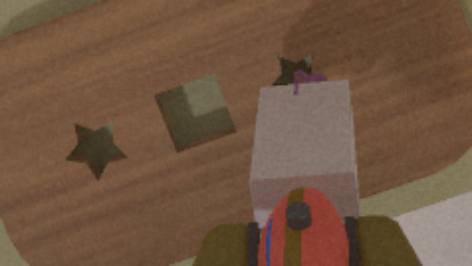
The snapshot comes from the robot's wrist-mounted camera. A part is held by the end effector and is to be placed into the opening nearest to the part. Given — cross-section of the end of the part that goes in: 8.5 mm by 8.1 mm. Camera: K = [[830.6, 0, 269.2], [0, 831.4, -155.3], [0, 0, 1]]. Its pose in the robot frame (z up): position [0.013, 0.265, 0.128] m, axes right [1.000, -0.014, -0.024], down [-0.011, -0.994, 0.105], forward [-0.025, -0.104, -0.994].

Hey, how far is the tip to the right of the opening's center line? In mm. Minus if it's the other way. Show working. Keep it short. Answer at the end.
Tip at [307, 82], opening at [296, 77]
Gap along the axis ≈ 2.4 mm
Pushed straight in, it lands at [306, 77]
Its miss has a component of 10.7 px to the right
Scale that way ≈ 6.01 px/mm
Offset = 10.7 / 6.01 = 1.8 mm
So: 1.8

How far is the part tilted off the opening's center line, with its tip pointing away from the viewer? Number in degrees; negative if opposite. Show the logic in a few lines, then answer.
Tip at [307, 82]
30 mm back along its center line: [304, 209]
If it were straight, that would be at [312, 174]
The difference has a component of 36.7 px away from the viewer
At about 7.43 px/mm, that's 36.7 / 7.43 = 4.9 mm
Its back end leans asin(4.9 / 30) = 9° that way, so its tip points toward the viewer
So: -9

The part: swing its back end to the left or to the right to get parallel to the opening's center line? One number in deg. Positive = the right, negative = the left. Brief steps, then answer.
Tip at [307, 82]
30 mm back along its center line: [304, 209]
If it were straight, that would be at [312, 174]
The difference has a component of 9.1 px to the left
At about 7.81 px/mm, that's 9.1 / 7.81 = 1.2 mm
Its back end leans asin(1.2 / 30) = 2° that way, so its tip points to the right
So: 2

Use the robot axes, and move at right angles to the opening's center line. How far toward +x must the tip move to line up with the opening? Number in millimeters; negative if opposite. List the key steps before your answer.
Move to the right ≈ -1.8 mm, along [1.00, 0.03, 0.00]
Move away from the viewer ≈ 0.1 mm, along [0.03, -1.00, 0.00]
x: -1.8 × 1.0 + 0.1 × 0.03 = -1.8 mm
So: -1.8

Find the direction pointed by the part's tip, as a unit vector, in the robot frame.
[0.03, 0.17, -0.99]

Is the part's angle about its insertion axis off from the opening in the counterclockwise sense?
No.

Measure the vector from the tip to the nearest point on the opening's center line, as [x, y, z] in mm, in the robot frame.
[-1.8, -0.1, 0.0]
